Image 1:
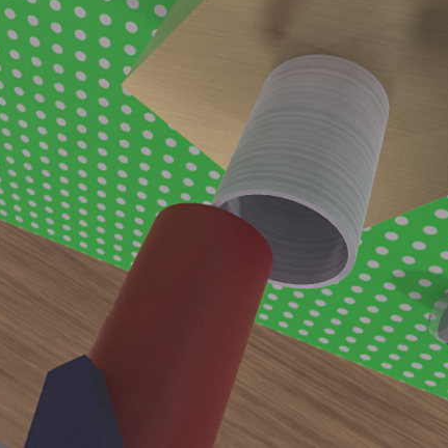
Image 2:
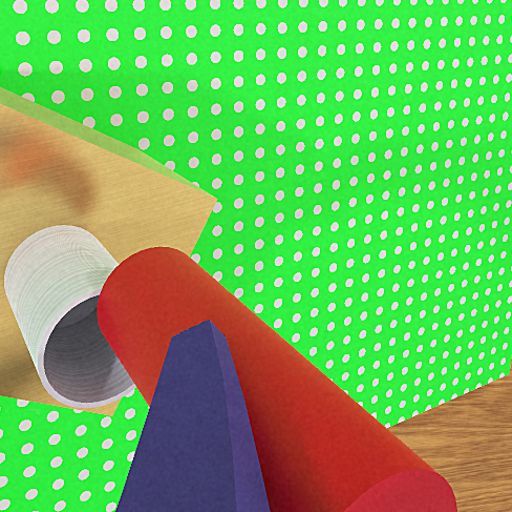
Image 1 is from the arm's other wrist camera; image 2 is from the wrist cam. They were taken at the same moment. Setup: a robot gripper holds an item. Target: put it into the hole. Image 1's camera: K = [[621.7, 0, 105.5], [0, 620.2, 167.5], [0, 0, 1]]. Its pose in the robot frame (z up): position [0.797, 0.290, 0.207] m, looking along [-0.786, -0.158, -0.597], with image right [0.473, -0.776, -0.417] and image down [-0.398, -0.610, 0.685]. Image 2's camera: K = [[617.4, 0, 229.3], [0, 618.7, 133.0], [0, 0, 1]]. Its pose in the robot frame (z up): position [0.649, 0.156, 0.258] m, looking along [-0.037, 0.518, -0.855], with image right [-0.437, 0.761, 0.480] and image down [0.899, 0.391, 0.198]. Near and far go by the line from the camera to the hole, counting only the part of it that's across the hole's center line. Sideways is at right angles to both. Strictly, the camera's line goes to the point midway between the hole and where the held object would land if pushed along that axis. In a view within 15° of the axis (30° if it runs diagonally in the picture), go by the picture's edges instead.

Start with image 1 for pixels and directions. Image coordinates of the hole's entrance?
(276, 242)

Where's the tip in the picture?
(211, 245)

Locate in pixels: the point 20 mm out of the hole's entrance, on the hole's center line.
(250, 320)

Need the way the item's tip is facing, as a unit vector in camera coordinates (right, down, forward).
[0.41, -0.69, 0.60]

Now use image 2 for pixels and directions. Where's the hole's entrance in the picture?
(103, 348)

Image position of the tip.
(152, 300)

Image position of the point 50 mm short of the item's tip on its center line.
(253, 417)

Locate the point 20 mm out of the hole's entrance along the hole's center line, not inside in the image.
(131, 393)

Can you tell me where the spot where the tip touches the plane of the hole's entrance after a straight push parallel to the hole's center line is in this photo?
(151, 300)

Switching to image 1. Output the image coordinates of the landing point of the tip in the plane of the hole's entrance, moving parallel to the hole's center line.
(211, 244)

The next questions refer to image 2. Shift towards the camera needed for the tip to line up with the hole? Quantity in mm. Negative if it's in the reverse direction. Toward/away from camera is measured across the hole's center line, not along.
-2.1

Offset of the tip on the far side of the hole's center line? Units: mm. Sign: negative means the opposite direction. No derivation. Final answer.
-2.1

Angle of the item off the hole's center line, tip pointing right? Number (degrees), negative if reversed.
0

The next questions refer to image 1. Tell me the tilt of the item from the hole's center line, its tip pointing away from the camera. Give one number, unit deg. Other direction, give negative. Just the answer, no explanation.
0

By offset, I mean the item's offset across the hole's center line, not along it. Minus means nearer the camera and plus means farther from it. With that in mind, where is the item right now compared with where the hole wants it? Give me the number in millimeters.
+9.8 mm

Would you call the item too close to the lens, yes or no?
No
